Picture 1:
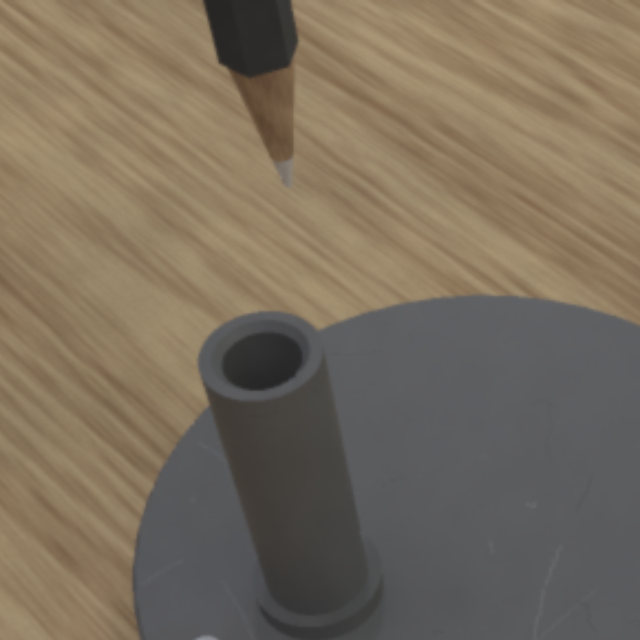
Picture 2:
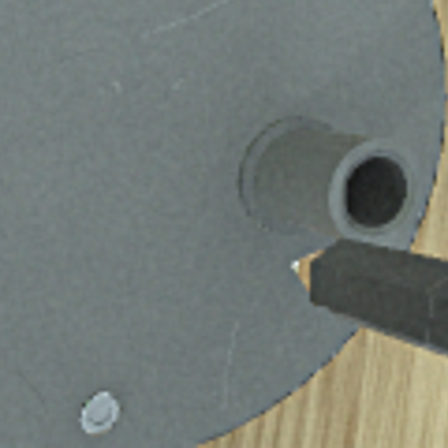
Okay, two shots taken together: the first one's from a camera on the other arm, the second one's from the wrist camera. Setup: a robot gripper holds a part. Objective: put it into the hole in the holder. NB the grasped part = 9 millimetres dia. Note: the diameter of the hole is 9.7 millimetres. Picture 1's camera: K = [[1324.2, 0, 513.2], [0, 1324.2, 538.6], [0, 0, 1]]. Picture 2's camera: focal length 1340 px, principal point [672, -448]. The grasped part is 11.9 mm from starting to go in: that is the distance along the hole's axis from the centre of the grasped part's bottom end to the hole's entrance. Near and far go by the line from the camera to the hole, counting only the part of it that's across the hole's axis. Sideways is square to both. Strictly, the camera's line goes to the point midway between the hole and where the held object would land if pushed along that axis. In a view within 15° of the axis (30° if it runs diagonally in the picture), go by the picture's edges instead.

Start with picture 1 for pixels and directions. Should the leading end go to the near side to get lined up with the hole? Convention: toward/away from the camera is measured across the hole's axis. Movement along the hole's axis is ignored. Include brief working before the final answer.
Picture 1: leading end at [288, 185], hole at [260, 354]
Picture 2: leading end at [296, 264], hole at [378, 192]
Let g be the gap along the axis, d the offset away from picture 1's camera, and s the offset to the right in picture 1
s ≈ 7.7 mm
In picture 1 it looks 18.6 mm out along the axis: 0.72 g + 0.69 d - 0.02 s = 18.6
In picture 2 it looks 10.7 mm across the axis (down is positive): 0.92 d - 0.39 s = 10.7
Solving: g = 11.8 mm, d = 14.9 mm
=> Yes
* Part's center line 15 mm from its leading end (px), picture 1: [264, 78]
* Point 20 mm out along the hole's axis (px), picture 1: [226, 222]
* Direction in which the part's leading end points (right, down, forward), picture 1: [0.04, 0.57, 0.82]
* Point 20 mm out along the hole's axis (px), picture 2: [424, 202]
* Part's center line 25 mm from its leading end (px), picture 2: [358, 282]
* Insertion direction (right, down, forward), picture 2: [-0.50, 0.32, 0.81]
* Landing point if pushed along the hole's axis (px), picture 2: [273, 255]
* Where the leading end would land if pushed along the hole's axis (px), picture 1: [304, 261]

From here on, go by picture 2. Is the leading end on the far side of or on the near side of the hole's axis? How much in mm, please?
11.9 mm to the near side

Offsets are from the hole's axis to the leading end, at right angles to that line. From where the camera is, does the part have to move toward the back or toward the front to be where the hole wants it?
back
